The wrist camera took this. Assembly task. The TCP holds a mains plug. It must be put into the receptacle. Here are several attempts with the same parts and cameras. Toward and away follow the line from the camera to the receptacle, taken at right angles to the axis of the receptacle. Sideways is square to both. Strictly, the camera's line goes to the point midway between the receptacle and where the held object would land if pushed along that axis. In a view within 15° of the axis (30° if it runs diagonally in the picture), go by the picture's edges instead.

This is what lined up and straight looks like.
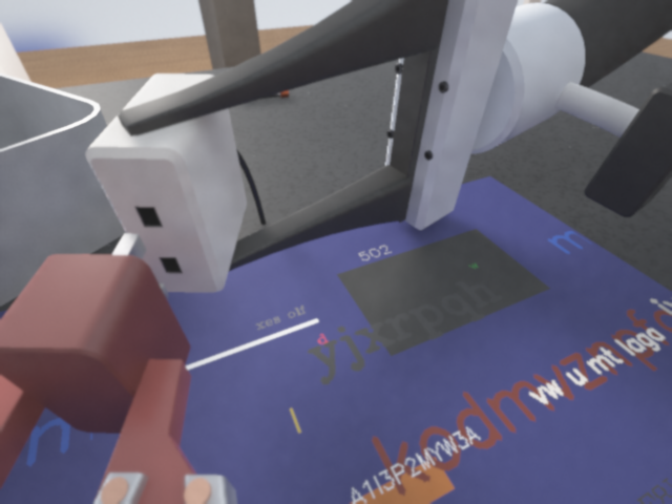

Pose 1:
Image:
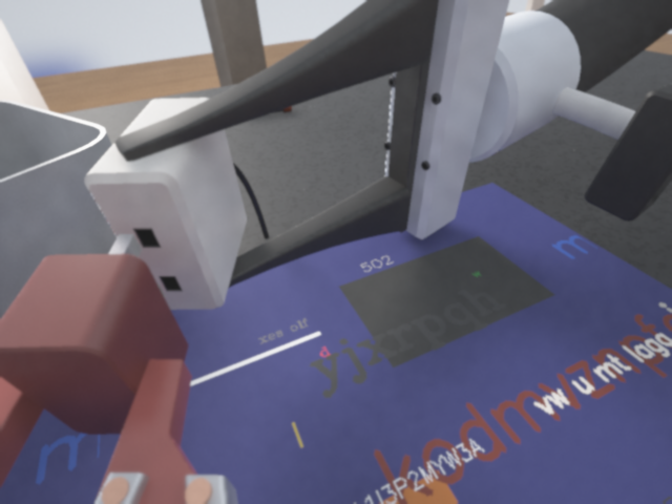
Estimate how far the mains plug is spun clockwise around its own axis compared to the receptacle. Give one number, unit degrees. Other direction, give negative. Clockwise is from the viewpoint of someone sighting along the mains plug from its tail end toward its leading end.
2
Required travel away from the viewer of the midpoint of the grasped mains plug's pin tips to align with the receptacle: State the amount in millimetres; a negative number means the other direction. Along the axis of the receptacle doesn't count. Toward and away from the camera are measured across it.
5.6
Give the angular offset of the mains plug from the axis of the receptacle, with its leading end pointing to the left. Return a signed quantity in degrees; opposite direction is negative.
3
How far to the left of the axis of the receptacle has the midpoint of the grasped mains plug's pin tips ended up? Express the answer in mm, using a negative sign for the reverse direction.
3.4
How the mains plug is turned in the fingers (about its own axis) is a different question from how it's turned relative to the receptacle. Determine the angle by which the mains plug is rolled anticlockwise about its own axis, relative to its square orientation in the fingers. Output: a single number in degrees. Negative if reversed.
0
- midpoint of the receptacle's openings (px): [159, 262]
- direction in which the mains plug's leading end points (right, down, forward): [-0.04, -0.71, 0.70]

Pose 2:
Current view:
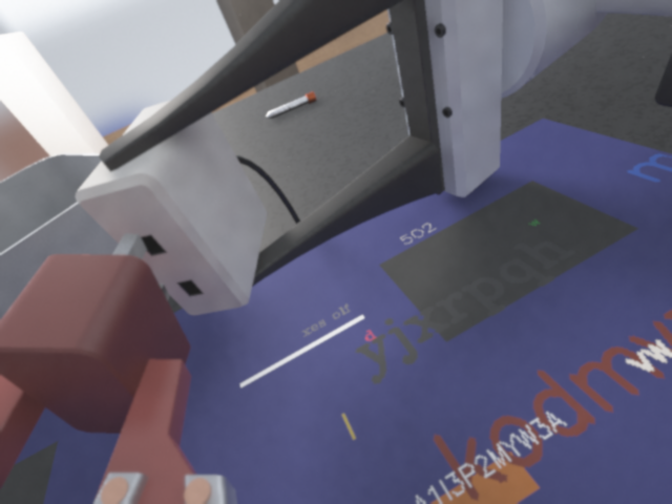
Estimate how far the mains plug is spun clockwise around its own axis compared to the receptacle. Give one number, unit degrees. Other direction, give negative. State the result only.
17
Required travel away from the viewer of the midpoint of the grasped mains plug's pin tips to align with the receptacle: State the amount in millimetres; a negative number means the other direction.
4.1
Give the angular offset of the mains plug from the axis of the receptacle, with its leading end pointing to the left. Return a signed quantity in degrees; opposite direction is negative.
0
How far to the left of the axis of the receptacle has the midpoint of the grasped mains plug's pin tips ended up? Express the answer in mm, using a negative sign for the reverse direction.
6.3
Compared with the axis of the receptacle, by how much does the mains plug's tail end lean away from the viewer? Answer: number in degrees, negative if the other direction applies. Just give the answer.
0
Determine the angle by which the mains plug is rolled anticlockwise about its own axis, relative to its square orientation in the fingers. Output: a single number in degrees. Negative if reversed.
0
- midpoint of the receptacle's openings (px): [172, 268]
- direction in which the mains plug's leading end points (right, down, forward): [0.01, -0.72, 0.70]

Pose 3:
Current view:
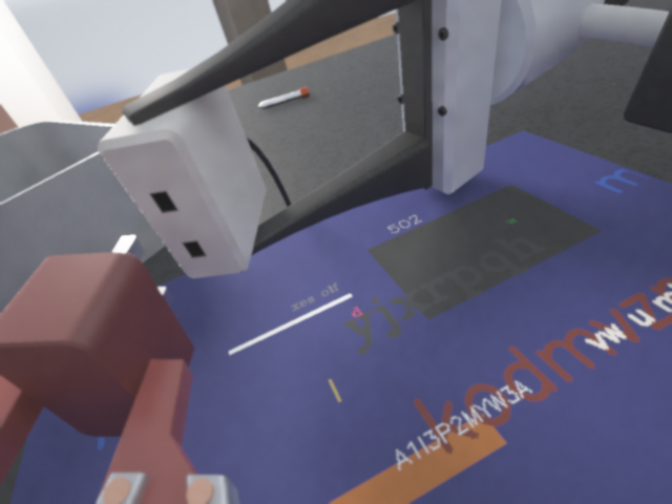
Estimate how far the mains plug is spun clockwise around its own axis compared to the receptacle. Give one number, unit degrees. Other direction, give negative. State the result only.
6
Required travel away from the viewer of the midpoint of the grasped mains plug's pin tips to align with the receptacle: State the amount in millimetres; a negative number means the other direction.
-2.4
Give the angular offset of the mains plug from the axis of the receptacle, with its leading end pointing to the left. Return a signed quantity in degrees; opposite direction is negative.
-1
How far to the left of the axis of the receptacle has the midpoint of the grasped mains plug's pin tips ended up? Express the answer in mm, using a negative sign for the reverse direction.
2.8
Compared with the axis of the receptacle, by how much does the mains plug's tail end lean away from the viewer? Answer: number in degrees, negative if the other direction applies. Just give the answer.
-2
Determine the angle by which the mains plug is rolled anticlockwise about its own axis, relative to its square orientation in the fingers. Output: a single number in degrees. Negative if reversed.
5
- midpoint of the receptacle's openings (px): [180, 227]
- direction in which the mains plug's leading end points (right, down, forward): [0.00, -0.69, 0.73]

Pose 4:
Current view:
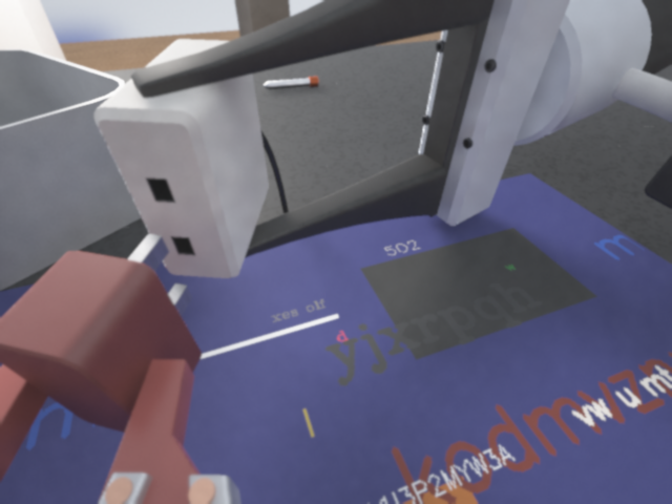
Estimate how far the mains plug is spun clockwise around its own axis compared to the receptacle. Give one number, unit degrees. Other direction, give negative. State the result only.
-2
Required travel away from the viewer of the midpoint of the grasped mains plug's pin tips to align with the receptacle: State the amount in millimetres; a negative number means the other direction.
-9.0
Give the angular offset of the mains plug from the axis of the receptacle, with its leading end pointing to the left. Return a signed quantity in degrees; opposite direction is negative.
-7
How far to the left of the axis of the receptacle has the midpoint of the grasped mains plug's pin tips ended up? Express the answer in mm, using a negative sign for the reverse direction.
-6.5
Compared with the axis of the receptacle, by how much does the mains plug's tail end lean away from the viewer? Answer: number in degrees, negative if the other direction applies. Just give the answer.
5
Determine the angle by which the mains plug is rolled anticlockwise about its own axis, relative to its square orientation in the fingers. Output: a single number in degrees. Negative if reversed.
2
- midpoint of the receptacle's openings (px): [173, 220]
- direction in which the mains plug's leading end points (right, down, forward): [0.23, -0.71, 0.67]

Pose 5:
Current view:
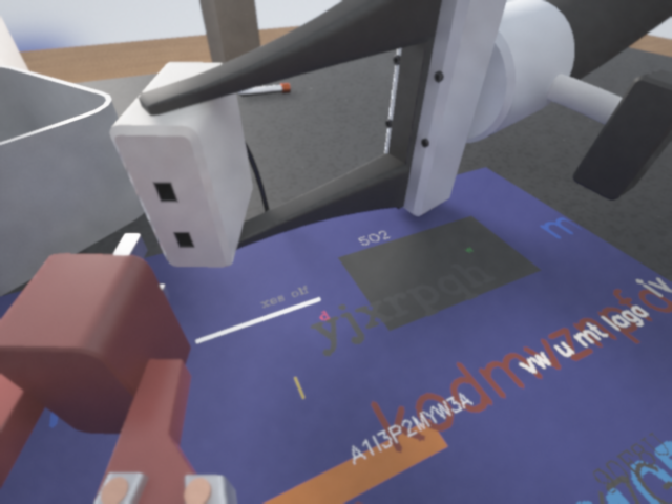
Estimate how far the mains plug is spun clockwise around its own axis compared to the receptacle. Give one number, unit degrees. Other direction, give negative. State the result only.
0
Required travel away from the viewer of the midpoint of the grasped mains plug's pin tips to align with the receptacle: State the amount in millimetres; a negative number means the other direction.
0.0
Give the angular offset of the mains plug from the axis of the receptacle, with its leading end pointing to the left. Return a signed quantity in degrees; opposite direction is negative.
0
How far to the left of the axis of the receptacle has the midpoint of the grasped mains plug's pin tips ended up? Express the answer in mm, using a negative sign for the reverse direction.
0.5
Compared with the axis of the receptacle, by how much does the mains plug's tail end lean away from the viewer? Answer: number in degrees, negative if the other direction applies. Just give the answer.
0
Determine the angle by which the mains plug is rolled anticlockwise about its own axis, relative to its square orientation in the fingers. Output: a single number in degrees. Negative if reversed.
0
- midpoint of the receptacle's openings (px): [175, 217]
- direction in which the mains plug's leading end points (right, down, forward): [0.01, -0.71, 0.70]

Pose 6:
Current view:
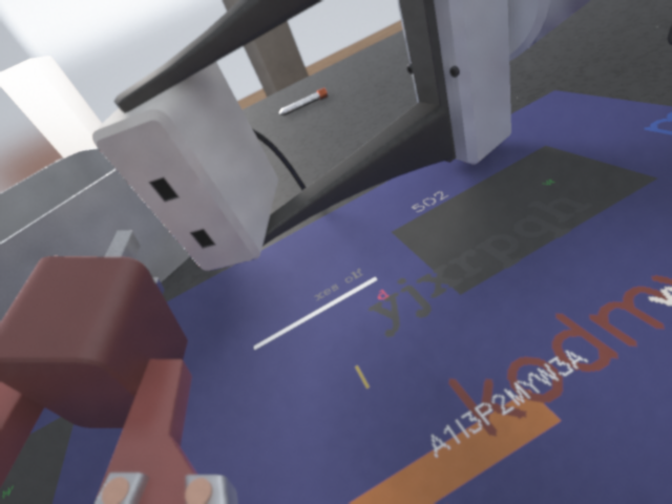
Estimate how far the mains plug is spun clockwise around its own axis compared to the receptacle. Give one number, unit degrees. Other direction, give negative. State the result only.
22
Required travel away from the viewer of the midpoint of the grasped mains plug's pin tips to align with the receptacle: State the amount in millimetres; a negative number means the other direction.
-5.3
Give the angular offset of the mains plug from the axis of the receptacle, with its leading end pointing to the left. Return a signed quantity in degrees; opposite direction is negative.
6
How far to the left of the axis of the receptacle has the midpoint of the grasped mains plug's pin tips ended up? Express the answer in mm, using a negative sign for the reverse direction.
4.4
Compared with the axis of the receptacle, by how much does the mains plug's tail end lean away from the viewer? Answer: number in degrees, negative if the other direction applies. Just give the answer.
4
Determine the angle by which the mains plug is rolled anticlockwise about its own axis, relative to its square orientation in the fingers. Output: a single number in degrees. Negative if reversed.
-2
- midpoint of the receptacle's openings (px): [184, 215]
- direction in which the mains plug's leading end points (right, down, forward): [-0.02, -0.77, 0.64]

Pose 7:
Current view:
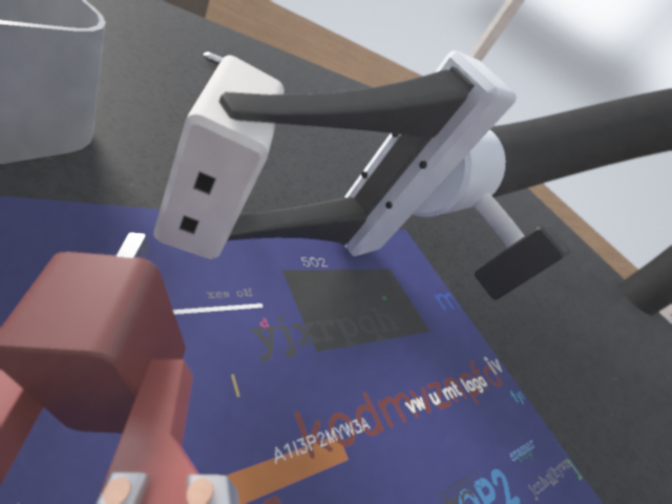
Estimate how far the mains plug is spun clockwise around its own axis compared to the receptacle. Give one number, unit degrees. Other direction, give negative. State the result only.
-23
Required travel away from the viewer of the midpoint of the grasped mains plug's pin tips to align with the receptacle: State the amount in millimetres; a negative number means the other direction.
-3.6
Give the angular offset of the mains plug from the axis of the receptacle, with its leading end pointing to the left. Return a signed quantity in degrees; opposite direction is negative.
0
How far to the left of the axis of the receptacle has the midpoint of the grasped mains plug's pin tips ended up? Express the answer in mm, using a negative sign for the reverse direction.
5.2
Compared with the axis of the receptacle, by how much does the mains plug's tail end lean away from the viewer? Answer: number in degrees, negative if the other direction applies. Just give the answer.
0
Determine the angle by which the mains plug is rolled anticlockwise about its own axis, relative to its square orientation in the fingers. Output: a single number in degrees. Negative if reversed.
-6
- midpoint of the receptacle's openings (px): [196, 205]
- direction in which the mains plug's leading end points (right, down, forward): [0.01, -0.72, 0.70]
